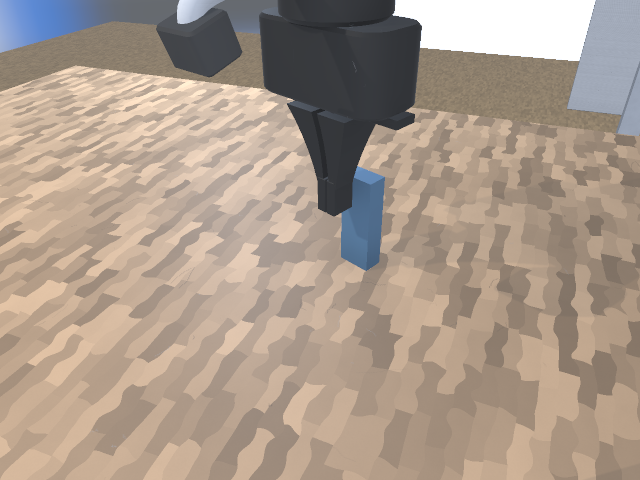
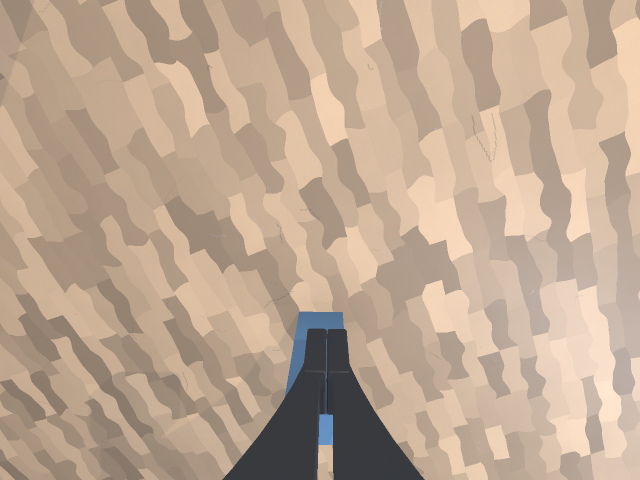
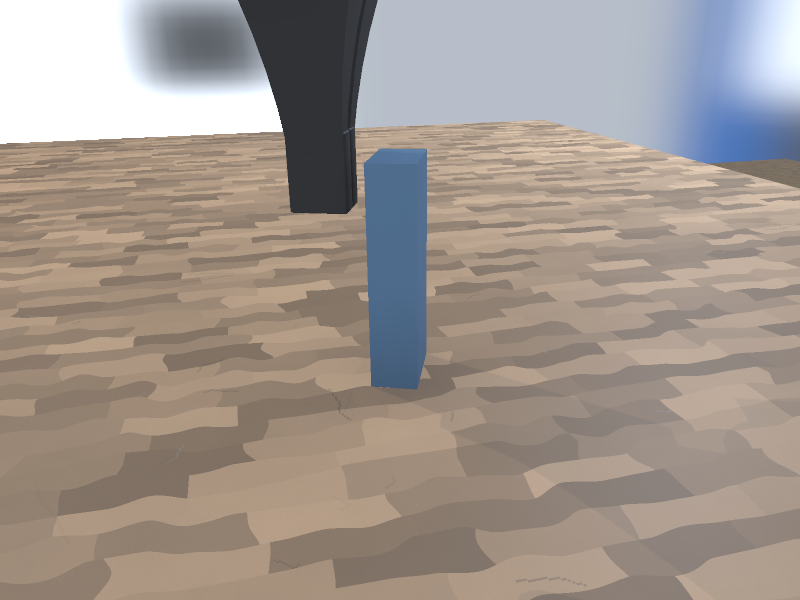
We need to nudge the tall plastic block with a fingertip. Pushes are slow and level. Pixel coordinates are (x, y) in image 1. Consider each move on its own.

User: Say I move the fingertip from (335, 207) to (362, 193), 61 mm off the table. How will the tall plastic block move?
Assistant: It starts to tip over.

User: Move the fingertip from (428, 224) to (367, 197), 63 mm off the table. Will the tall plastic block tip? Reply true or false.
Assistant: true
